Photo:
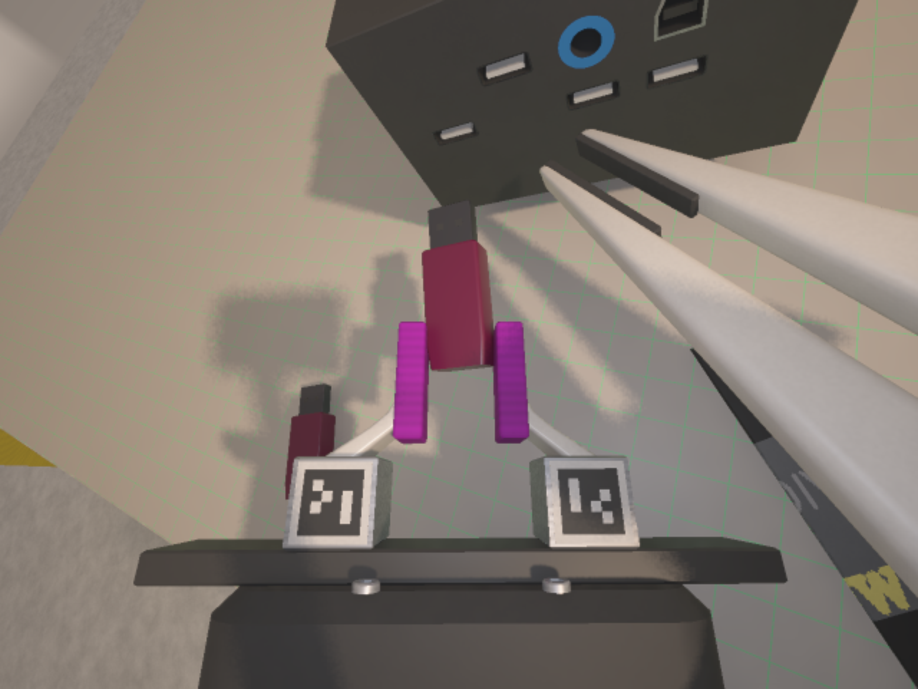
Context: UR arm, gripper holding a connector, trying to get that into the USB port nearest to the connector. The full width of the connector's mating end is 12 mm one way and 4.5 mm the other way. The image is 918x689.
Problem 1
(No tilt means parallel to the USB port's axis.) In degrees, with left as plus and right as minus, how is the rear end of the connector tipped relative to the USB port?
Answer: -7°
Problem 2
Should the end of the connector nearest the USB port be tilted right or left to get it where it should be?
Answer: right
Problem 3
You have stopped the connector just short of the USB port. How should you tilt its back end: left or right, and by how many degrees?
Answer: Left, 7°
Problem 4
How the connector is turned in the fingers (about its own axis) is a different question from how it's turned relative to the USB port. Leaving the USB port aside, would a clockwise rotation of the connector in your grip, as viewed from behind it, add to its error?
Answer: No
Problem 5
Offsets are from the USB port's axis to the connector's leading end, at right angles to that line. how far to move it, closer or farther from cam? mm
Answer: farther, 2.3 mm
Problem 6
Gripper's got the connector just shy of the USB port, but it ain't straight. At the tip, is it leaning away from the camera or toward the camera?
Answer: Toward
